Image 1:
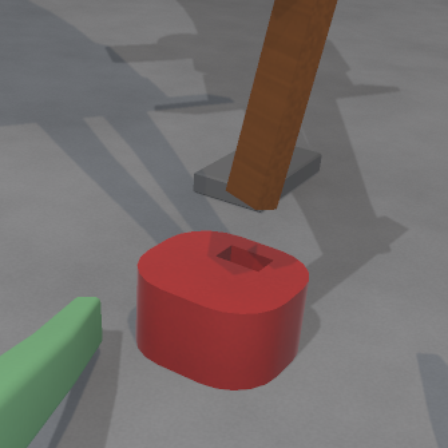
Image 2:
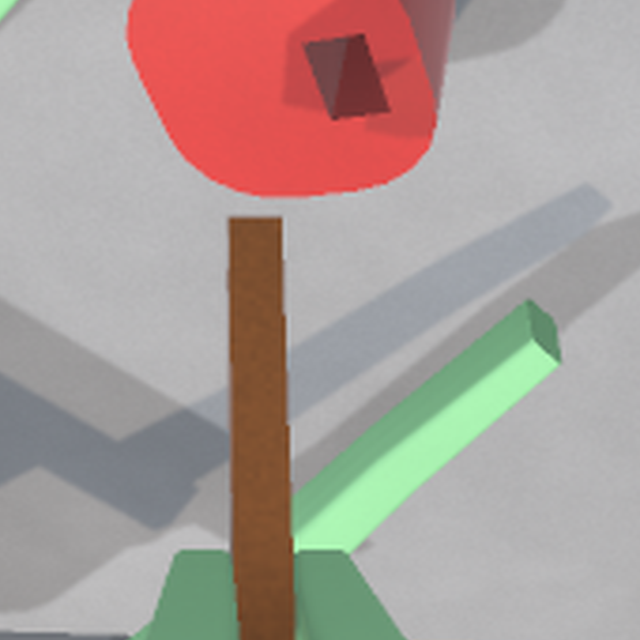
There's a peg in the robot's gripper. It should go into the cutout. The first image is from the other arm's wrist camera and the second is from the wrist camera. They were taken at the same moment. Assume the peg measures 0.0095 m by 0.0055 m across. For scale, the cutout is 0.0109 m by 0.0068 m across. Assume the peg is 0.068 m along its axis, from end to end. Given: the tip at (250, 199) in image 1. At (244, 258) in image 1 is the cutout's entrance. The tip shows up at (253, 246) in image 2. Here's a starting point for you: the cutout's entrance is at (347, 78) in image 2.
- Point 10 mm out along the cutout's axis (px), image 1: (249, 216)
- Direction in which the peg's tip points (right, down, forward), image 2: [0.00, -0.88, 0.48]

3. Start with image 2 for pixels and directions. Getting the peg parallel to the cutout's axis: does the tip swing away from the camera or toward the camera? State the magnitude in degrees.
0°

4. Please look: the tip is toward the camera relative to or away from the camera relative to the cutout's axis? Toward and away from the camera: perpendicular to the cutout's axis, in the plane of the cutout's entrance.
Away
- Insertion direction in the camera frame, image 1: [-0.09, 0.84, 0.53]
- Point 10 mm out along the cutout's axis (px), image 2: (333, 146)
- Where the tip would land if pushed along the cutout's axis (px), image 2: (281, 123)
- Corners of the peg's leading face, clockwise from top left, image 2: (228, 215), (281, 215), (277, 275), (226, 275)
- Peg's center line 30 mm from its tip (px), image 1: (294, 42)

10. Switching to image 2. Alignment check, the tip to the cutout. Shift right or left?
Right

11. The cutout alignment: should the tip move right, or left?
Right

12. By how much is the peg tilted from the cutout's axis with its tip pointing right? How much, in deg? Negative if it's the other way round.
-11

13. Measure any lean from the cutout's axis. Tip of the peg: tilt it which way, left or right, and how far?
11° to the right
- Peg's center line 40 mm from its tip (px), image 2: (261, 577)
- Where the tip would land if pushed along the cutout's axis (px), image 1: (242, 280)
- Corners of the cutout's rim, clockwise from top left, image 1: (215, 256), (231, 245), (273, 260), (258, 271)

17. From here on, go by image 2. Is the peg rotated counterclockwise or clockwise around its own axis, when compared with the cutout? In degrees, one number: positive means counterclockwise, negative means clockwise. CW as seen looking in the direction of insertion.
-21

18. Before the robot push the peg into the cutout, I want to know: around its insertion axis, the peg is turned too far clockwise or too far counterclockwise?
Too far clockwise

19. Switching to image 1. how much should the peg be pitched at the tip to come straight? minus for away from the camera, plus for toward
-6°

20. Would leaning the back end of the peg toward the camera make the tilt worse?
No
